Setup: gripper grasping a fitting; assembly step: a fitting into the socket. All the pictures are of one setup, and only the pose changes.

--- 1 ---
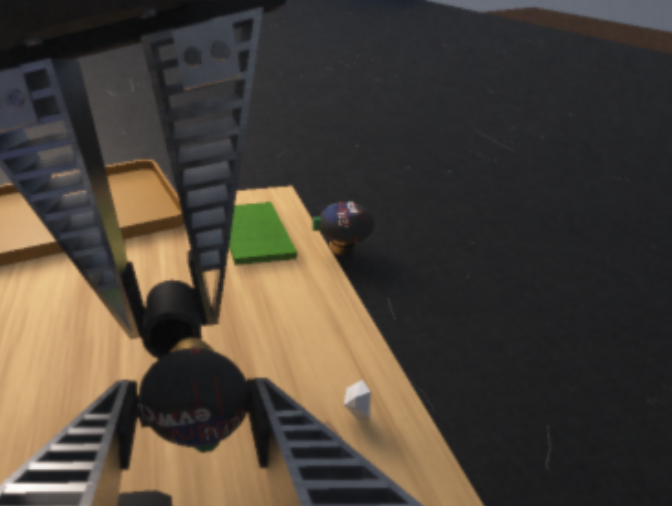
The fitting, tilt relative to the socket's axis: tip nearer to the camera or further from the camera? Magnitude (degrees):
0°
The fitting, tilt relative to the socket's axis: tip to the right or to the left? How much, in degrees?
0°
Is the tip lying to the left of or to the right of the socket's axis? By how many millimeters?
7.7 mm right
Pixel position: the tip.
(192, 353)
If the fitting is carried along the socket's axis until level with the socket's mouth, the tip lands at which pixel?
(192, 342)

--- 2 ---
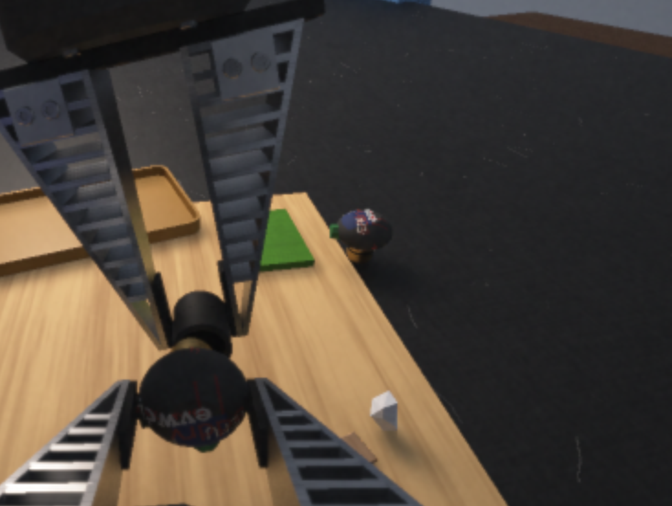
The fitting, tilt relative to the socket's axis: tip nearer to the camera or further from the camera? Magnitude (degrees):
0°
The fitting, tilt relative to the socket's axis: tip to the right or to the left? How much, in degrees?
2° left
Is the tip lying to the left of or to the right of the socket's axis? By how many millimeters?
4.1 mm left
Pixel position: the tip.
(190, 353)
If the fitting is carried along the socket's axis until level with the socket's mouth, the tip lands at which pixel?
(190, 348)

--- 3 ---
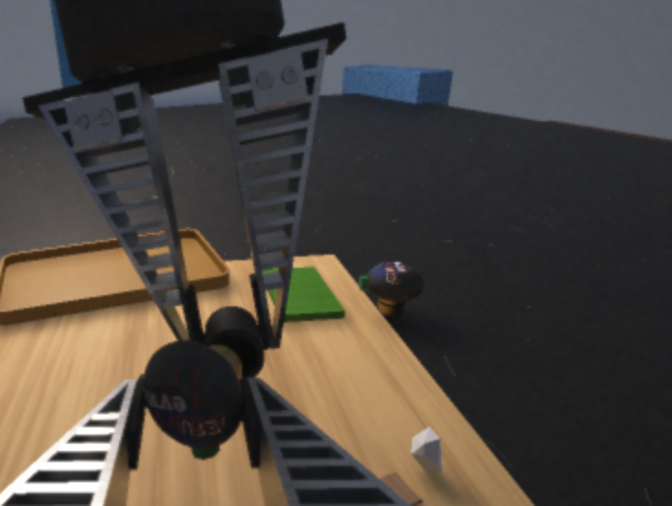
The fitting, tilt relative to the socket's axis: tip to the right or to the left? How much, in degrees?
30° right
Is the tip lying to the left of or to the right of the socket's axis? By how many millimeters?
3.5 mm left
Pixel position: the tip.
(224, 363)
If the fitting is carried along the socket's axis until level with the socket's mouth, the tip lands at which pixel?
(224, 356)
